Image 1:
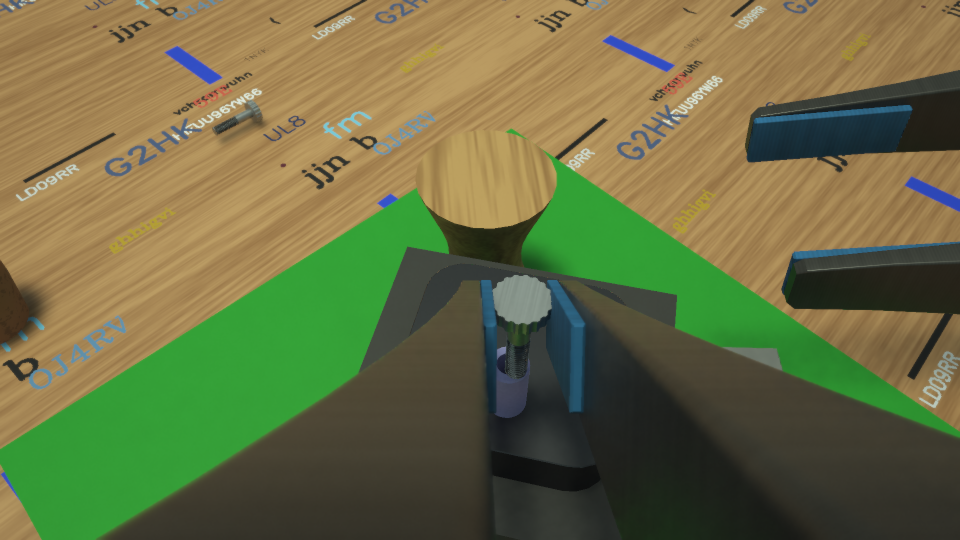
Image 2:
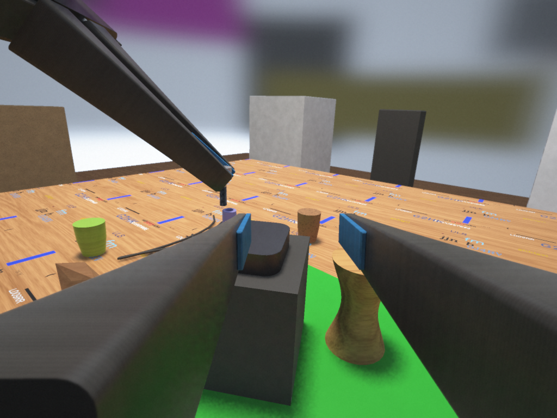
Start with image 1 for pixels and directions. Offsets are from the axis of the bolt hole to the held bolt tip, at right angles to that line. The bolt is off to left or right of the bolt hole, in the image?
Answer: Right
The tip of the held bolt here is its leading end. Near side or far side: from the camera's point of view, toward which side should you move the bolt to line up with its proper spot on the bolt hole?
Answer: Far side
